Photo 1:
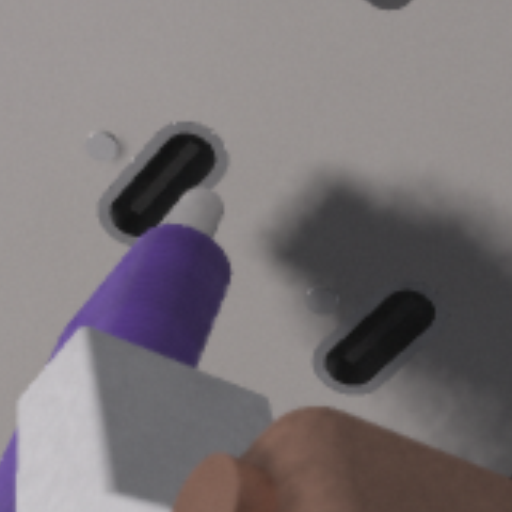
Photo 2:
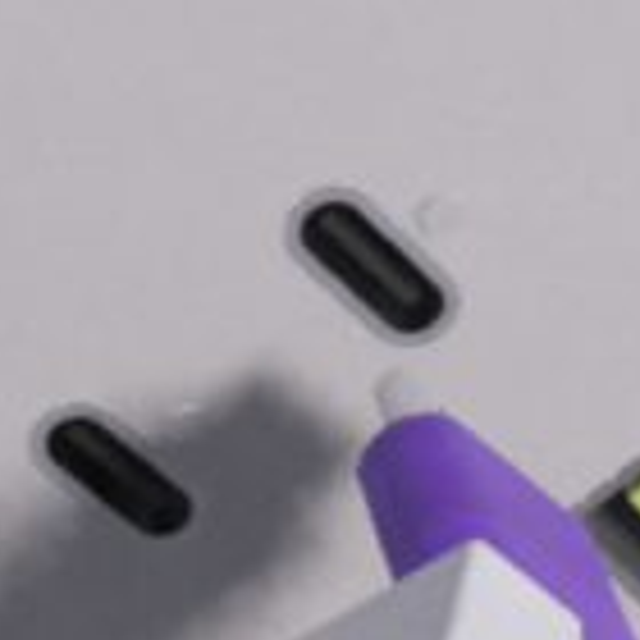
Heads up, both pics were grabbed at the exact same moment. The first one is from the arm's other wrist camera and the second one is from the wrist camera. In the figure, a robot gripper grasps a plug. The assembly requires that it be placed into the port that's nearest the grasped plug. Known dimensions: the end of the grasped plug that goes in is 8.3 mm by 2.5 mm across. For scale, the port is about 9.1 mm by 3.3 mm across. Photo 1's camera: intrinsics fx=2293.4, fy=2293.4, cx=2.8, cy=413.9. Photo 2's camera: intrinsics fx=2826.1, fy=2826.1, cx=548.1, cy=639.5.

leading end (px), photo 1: (175, 236)
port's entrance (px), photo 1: (162, 185)
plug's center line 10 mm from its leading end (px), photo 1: (131, 336)
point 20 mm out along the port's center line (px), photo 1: (83, 390)
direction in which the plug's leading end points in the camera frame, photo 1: [0.29, -0.59, 0.75]
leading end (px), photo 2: (441, 421)
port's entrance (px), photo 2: (373, 268)
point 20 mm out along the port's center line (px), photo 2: (441, 508)
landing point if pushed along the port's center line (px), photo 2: (411, 323)
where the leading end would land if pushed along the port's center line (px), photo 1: (205, 154)
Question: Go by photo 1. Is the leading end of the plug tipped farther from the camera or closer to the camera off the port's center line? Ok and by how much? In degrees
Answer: farther, 2°
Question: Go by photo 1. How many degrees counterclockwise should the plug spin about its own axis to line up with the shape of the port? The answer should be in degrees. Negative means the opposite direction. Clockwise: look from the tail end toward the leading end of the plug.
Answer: -2
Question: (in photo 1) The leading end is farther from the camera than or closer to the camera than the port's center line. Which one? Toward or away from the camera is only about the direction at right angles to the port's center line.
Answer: closer
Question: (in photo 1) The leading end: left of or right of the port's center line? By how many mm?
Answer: right, 1.8 mm
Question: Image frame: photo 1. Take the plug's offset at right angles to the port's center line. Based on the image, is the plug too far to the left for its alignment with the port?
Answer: No
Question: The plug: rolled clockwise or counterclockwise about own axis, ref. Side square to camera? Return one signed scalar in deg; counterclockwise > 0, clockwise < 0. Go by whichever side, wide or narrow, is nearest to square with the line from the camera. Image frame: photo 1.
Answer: -14
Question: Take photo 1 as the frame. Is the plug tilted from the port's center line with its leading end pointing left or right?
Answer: right
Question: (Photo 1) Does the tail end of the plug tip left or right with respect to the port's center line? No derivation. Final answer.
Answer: left
